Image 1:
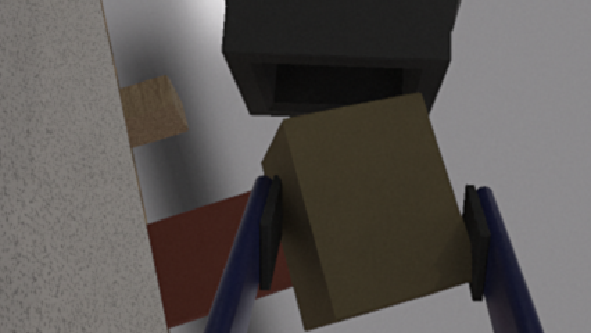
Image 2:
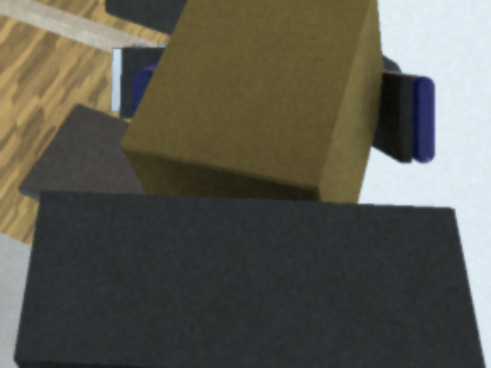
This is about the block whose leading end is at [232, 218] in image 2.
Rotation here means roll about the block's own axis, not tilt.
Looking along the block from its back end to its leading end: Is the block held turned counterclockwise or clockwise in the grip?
clockwise
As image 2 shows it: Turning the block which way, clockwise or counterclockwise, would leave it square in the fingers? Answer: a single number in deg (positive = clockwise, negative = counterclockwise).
15
